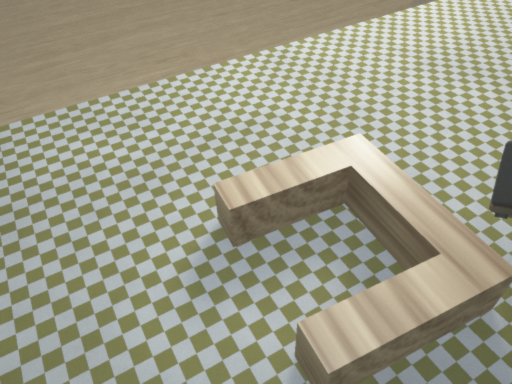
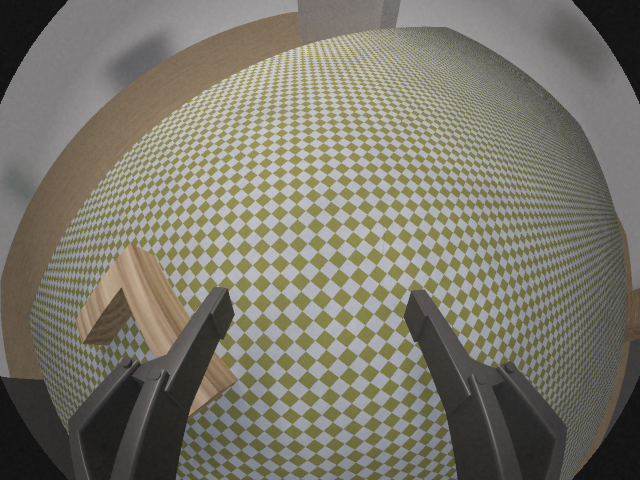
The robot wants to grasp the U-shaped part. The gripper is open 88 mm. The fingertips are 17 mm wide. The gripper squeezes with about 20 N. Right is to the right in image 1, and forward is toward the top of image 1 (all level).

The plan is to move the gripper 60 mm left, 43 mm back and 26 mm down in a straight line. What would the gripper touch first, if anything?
The U-shaped part
